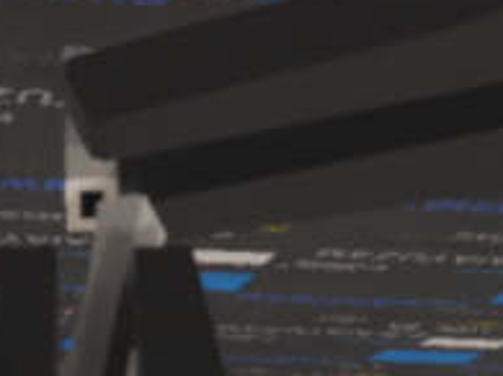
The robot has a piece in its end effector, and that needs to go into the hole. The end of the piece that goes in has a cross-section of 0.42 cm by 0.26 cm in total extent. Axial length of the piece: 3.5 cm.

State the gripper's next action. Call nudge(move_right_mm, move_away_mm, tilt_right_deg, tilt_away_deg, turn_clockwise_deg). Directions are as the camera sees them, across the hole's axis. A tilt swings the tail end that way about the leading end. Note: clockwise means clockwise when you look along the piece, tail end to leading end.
nudge(-6.2, 4.7, 13, -8, 22)
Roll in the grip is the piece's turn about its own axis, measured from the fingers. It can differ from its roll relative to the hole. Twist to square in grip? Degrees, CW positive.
+23°
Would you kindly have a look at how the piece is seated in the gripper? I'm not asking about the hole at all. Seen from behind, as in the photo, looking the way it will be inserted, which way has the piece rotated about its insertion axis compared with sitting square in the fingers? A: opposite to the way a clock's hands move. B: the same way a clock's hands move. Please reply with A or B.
A
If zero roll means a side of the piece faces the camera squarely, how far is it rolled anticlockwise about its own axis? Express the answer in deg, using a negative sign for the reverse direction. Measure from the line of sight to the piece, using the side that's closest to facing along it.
32
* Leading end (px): [140, 183]
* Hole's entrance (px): [92, 204]
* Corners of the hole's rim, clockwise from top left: [80, 191], [103, 190], [103, 218], [81, 218]
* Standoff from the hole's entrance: 1.9 mm
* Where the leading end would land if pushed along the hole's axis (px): [139, 173]
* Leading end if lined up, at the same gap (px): [92, 215]
